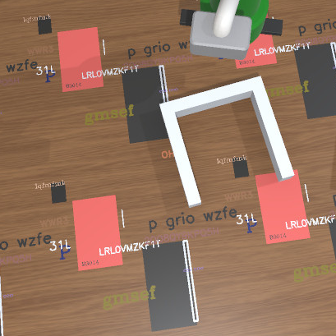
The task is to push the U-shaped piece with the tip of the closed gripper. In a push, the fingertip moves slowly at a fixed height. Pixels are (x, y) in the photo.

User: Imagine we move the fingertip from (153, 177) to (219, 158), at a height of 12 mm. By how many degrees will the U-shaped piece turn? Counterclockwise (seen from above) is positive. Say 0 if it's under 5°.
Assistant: 19
